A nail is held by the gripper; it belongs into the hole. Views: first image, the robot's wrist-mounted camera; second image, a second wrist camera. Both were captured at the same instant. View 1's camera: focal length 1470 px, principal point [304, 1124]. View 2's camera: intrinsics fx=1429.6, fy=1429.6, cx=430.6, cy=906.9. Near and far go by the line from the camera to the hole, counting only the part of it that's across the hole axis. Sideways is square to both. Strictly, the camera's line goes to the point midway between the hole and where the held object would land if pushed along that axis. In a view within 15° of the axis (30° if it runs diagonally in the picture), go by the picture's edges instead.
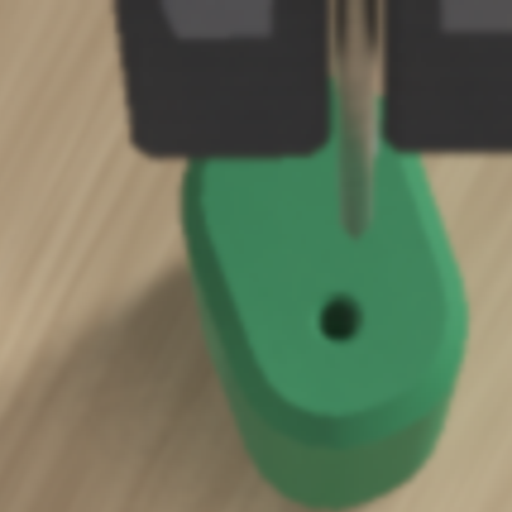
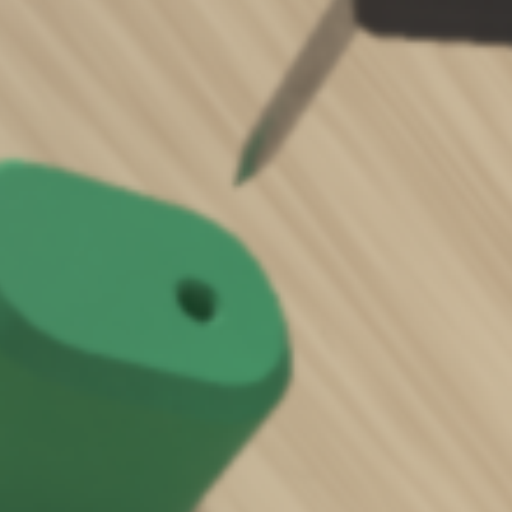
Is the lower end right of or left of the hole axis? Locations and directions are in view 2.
left
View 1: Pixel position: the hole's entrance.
[337, 318]
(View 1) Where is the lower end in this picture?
[355, 237]
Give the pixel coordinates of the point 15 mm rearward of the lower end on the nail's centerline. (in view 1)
[356, 109]
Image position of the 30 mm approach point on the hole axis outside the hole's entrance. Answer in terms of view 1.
[348, 72]
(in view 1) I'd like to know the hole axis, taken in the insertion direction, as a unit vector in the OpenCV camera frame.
[0.01, -0.16, 0.99]
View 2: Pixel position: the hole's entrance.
[199, 301]
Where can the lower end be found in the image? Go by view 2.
[235, 186]
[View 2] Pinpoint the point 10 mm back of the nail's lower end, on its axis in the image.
[318, 57]
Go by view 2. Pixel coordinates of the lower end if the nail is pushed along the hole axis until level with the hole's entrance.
[178, 275]
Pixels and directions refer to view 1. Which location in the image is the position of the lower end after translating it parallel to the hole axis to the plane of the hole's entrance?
[352, 290]
